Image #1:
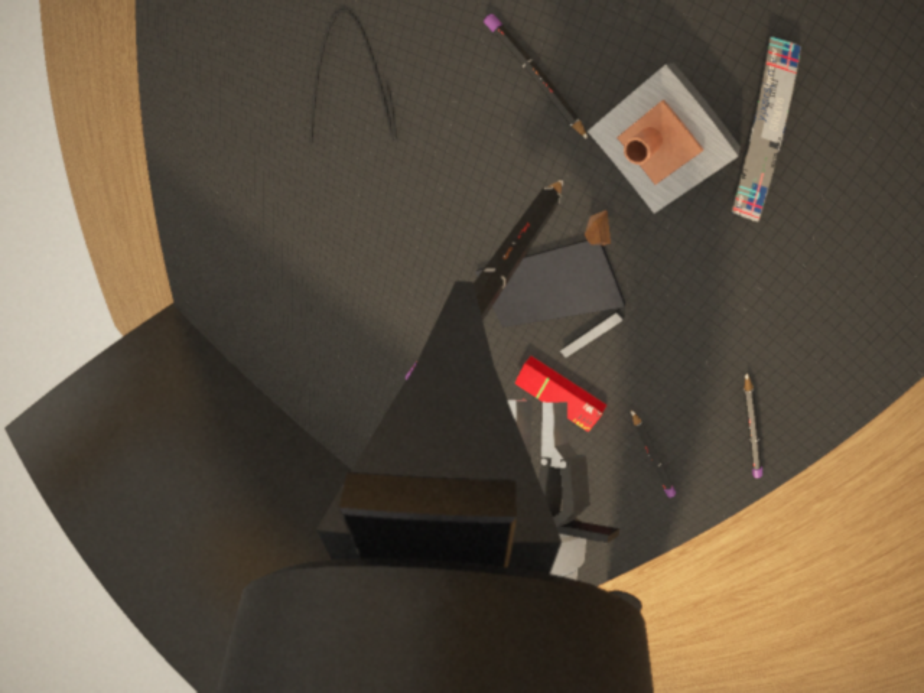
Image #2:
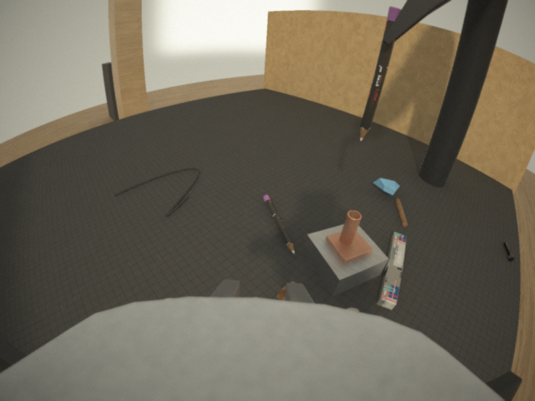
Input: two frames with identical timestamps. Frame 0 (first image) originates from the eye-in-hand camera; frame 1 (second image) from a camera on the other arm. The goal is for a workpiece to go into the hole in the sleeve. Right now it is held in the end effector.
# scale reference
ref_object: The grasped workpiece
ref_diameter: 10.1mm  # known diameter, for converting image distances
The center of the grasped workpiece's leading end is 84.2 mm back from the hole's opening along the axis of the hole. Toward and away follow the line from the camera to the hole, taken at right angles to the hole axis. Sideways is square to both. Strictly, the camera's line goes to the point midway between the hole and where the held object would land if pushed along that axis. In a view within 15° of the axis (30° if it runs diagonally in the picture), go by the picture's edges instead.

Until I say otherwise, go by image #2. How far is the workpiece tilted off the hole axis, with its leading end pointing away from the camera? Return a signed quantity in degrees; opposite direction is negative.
10

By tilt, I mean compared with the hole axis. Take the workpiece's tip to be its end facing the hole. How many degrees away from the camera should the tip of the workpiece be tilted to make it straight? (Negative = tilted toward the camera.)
-10°
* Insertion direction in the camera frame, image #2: [-0.05, 0.80, 0.59]
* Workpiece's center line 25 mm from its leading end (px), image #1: (543, 207)
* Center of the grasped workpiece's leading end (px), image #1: (561, 180)
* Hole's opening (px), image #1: (636, 151)
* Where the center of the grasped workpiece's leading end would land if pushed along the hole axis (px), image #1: (613, 144)
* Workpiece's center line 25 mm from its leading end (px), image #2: (367, 118)
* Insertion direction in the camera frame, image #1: [0.54, -0.54, 0.64]
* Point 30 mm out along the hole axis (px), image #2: (361, 192)
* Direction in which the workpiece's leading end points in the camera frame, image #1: [0.46, -0.69, 0.56]

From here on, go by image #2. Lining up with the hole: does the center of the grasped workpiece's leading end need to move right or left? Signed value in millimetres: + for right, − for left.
15

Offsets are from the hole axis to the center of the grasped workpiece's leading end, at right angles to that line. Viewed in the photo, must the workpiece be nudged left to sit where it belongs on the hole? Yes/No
No
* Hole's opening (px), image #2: (354, 214)

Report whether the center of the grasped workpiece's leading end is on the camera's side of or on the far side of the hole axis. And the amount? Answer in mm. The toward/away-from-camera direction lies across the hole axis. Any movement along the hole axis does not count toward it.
2 mm to the far side
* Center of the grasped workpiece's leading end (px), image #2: (360, 140)

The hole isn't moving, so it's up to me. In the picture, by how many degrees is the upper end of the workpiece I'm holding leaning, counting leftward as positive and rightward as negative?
-4°

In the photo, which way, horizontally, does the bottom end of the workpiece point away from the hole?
Left
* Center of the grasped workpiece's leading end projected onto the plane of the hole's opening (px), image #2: (342, 210)
